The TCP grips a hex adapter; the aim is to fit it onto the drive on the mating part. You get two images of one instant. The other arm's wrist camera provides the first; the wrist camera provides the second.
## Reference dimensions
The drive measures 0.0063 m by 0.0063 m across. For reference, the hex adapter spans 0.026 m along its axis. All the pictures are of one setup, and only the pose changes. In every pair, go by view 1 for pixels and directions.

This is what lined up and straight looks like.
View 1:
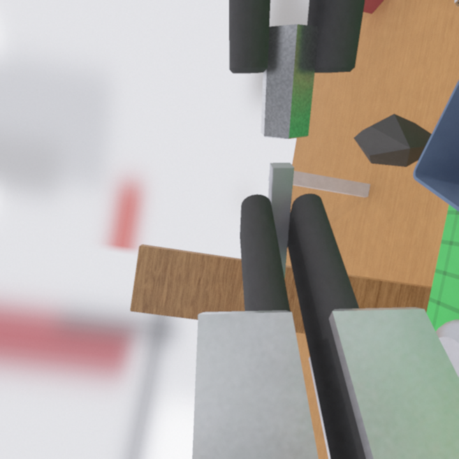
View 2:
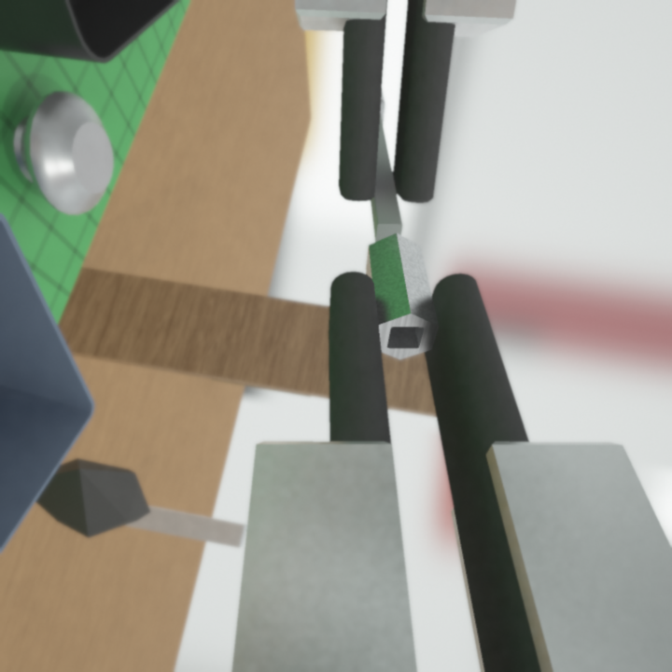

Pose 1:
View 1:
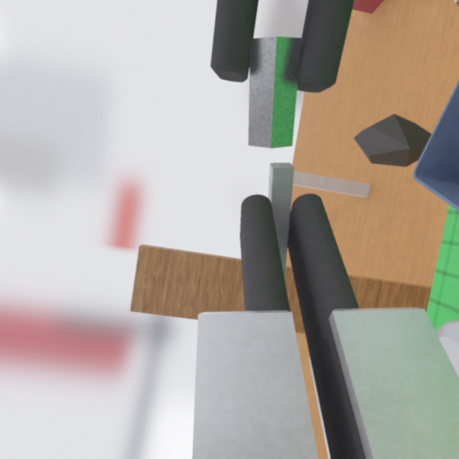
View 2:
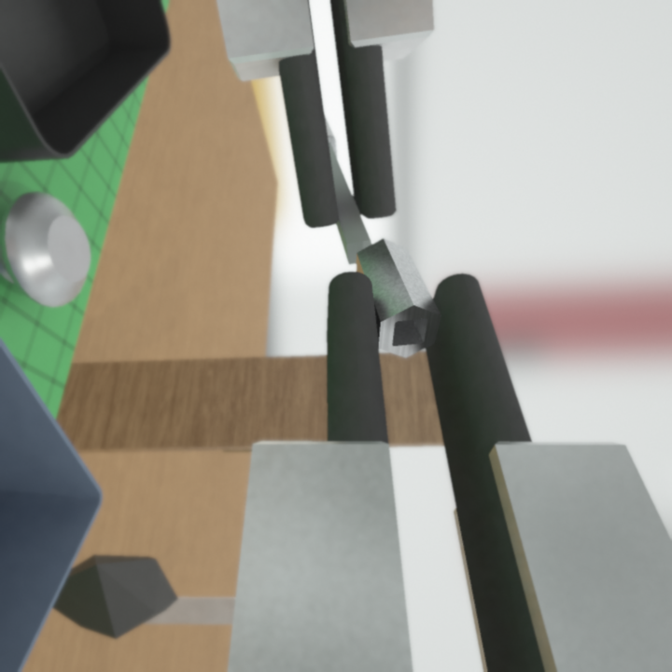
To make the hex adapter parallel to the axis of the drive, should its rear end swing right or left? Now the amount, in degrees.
0 degrees
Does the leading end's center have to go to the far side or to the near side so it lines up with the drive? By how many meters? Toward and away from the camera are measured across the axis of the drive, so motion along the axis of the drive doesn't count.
Far side, 0.001 m
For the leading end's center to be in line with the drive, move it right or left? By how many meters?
Right, 0.004 m
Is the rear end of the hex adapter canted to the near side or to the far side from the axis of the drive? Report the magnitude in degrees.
0 degrees
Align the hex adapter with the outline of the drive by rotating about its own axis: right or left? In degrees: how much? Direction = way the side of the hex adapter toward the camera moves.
Right, 6 degrees
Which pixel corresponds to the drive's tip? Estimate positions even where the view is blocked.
(281, 165)
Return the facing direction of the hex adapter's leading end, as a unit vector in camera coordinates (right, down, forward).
[0.01, 0.90, 0.44]
